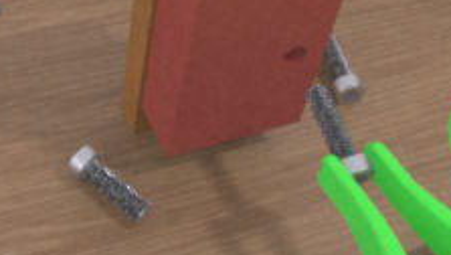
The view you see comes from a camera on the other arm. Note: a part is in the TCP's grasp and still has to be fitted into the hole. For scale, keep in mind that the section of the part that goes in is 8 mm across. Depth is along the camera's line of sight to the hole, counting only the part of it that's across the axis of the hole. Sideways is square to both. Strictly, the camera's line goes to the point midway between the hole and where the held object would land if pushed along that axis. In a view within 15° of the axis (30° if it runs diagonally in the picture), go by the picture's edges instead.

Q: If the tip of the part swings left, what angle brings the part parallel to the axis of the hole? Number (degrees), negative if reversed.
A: 10
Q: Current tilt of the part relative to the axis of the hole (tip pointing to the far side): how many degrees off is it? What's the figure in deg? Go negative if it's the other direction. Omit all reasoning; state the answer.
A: -8
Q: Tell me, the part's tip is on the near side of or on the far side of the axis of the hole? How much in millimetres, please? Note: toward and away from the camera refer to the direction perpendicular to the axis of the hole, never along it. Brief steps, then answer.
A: Tip at [314, 90], hole at [294, 56]
Gap along the axis ≈ 11.9 mm
Pushed straight in, it lands at [296, 65]
Its miss has a component of 8.4 px to the far side
Scale that way ≈ 1.61 px/mm
Offset = 8.4 / 1.61 = 5.2 mm
=> Far side, 5.2 mm
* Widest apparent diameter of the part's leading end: 23 px
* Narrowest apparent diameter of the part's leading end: 9 px
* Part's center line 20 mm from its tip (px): [340, 144]
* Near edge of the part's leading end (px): [311, 86]
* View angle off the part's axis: 68°
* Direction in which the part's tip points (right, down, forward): [-0.27, -0.80, 0.54]
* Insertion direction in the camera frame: [-0.35, -0.65, 0.68]
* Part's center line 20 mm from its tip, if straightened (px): [348, 136]
